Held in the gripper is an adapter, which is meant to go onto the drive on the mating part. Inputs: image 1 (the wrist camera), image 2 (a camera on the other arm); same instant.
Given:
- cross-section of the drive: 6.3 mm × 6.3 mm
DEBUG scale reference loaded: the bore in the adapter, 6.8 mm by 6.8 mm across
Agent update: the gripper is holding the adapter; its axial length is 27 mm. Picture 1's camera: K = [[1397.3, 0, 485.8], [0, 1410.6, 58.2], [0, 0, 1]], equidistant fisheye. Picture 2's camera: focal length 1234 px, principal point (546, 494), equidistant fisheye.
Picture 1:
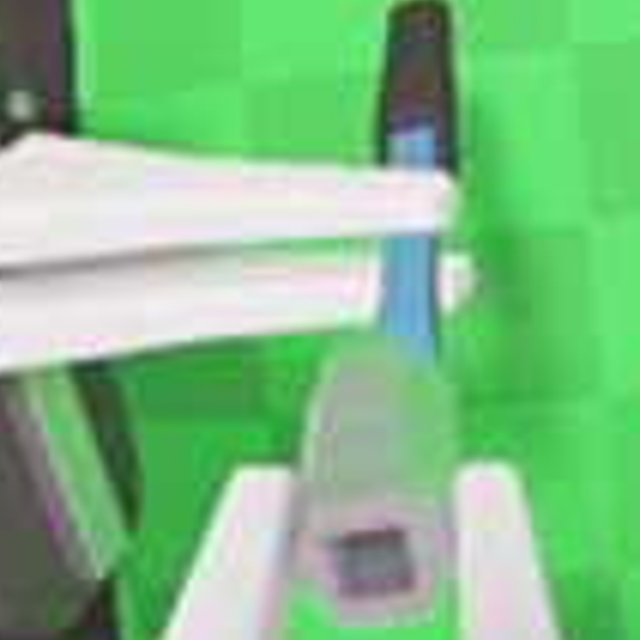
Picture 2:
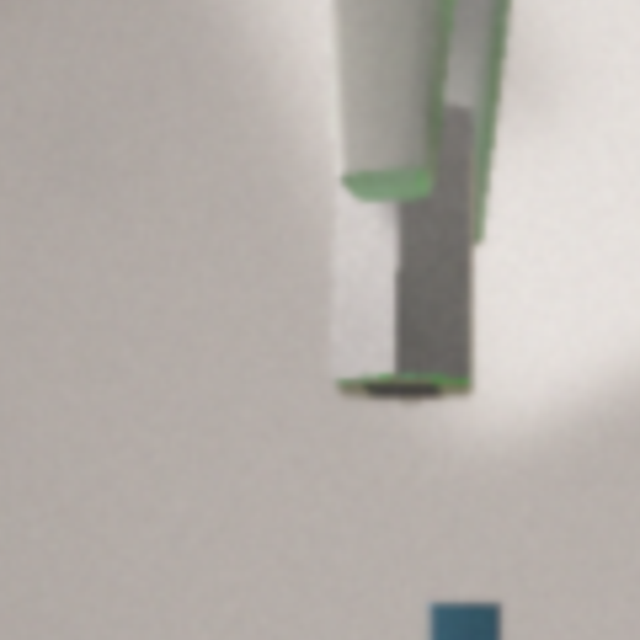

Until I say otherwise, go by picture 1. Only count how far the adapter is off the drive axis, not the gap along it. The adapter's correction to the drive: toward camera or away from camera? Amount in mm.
Away from camera, 5.3 mm.

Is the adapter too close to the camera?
Yes.

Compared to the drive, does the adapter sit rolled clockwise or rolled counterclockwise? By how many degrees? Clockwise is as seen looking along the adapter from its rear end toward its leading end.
1 degree clockwise

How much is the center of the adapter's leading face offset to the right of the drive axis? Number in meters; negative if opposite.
-0.0022
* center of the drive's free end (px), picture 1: (406, 353)
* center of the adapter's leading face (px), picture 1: (382, 399)
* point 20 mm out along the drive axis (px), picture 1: (402, 449)
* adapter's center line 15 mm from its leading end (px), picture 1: (376, 485)
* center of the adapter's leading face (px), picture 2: (403, 390)
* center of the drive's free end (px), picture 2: (465, 601)
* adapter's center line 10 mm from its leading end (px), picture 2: (405, 286)
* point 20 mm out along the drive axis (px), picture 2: (465, 386)
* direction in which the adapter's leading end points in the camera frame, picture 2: [0.00, 1.00, -0.09]
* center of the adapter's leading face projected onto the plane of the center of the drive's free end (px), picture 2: (402, 601)
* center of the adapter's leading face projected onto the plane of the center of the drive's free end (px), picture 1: (388, 309)
